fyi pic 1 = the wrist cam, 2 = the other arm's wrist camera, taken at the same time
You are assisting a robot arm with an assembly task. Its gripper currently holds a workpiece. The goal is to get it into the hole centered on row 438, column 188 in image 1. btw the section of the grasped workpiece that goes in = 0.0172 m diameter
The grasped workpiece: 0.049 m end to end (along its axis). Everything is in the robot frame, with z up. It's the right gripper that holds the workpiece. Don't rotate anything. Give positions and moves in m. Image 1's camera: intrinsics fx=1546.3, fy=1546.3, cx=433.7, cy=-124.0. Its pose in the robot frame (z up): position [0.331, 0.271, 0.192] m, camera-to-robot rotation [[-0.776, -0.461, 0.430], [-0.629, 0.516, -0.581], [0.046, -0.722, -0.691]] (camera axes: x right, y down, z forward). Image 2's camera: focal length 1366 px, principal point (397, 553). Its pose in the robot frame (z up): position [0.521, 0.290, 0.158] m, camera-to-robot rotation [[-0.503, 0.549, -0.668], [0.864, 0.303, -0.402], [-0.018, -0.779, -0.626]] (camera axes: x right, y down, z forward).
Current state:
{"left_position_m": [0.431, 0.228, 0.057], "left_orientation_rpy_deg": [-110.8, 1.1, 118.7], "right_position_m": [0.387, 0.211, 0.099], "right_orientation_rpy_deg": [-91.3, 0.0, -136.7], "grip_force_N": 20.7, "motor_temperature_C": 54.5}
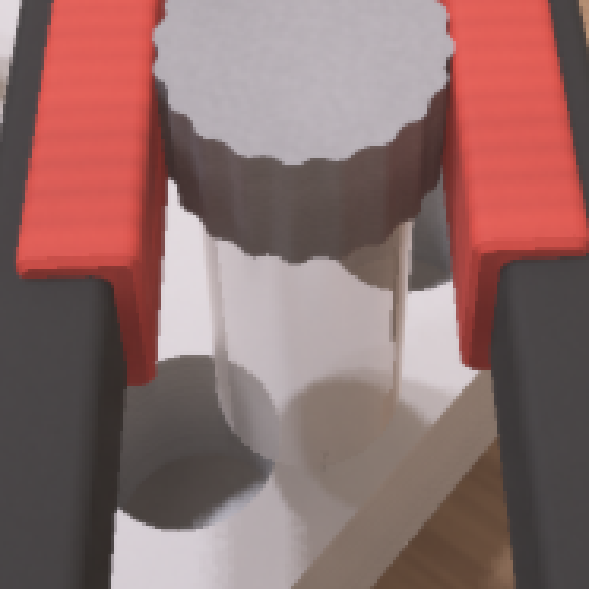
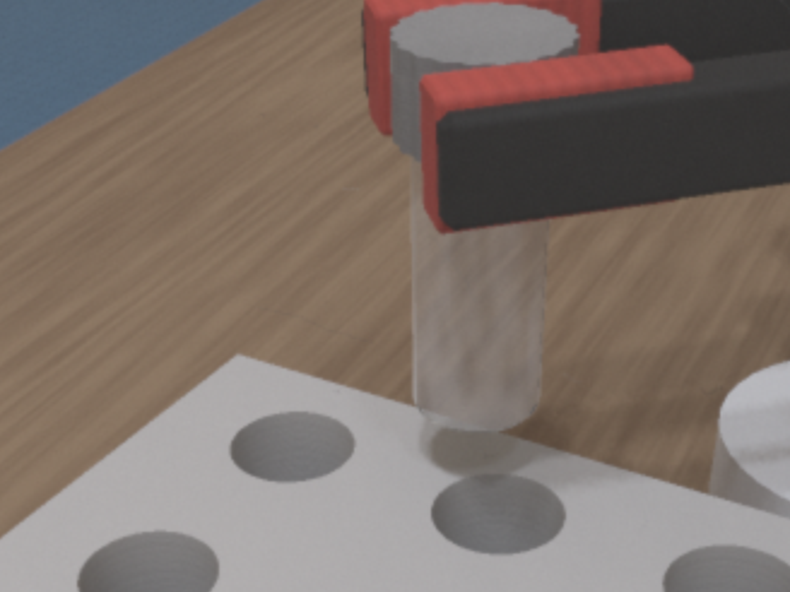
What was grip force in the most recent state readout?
20.7 N
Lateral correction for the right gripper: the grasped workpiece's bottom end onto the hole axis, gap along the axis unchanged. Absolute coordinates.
[0.396, 0.219, 0.099]
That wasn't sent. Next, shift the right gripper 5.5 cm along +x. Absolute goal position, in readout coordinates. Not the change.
[0.442, 0.211, 0.099]
